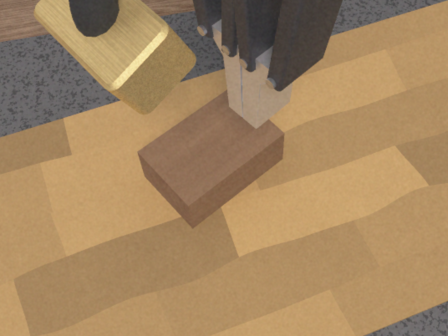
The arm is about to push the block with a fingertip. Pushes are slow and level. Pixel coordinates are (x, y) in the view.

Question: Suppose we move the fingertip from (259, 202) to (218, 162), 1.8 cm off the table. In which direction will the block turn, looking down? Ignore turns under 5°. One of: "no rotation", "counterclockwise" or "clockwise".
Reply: no rotation
